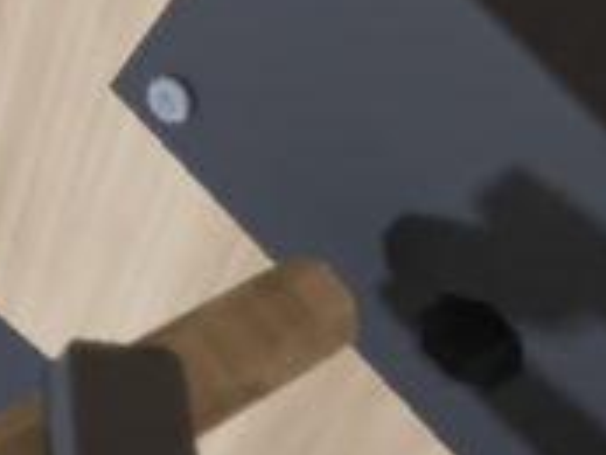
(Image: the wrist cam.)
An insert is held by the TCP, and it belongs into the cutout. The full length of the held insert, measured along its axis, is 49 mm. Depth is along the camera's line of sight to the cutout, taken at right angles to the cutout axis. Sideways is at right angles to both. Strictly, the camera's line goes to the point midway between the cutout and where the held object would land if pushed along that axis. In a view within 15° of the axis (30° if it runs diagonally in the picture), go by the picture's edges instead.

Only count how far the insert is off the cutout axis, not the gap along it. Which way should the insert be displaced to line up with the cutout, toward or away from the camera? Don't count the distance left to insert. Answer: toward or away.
away
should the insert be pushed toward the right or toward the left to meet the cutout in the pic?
toward the right
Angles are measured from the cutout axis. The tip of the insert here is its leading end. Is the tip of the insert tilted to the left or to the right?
The tip is tilted to the right.
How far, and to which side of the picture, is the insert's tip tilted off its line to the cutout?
10.5° to the right
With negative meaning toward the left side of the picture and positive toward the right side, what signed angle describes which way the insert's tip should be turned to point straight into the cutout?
-10.5°
